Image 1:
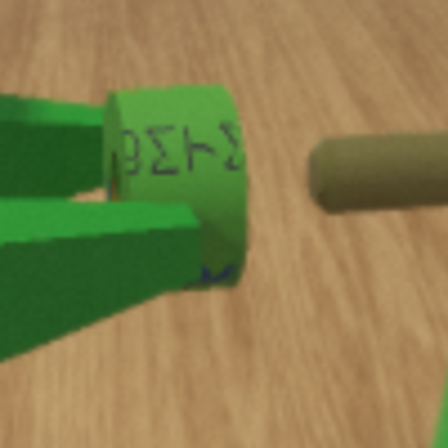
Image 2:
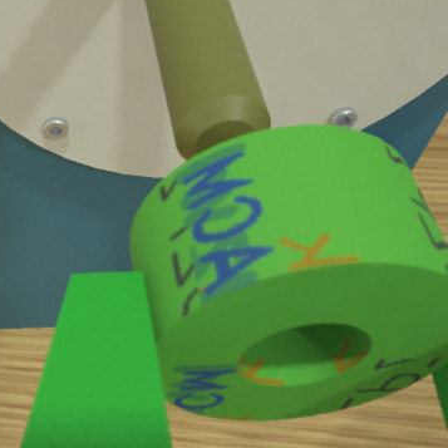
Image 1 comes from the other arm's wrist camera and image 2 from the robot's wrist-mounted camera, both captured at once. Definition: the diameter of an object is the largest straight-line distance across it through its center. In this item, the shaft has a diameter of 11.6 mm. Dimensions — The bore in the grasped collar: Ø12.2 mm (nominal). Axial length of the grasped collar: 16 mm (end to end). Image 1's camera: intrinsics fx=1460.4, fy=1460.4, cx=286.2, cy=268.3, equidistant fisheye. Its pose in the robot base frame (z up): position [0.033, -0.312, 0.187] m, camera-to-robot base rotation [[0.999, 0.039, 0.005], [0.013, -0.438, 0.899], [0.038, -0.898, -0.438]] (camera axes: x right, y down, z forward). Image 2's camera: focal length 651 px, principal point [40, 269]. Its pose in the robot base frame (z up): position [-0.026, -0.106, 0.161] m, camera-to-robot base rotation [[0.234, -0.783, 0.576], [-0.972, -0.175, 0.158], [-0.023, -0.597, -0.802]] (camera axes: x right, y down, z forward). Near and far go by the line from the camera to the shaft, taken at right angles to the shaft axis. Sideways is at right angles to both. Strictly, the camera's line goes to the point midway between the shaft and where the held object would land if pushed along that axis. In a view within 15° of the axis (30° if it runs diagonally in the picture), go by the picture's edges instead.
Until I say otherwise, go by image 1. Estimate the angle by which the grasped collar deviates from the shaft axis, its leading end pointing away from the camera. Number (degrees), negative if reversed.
0
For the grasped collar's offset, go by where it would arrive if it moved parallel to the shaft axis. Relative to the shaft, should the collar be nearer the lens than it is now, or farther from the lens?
Farther
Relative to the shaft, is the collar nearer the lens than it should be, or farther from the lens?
Nearer
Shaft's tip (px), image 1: [312, 176]
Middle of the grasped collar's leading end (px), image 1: [227, 186]
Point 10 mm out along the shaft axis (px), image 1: [246, 180]
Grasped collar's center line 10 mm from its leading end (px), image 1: [158, 190]
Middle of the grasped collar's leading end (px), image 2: [264, 227]
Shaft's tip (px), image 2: [225, 144]
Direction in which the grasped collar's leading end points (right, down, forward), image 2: [-0.02, -0.80, 0.60]
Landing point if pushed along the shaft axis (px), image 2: [239, 143]
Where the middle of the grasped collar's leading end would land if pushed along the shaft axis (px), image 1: [315, 180]
